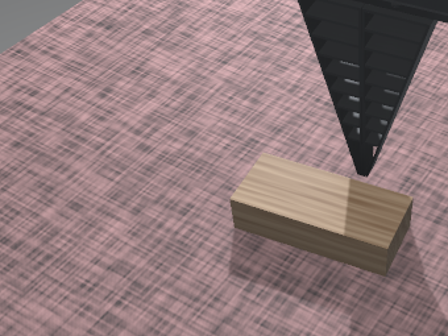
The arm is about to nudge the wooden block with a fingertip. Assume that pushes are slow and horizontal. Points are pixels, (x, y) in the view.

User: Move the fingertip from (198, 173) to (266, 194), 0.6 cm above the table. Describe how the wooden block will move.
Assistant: It slides along with almost no turn.
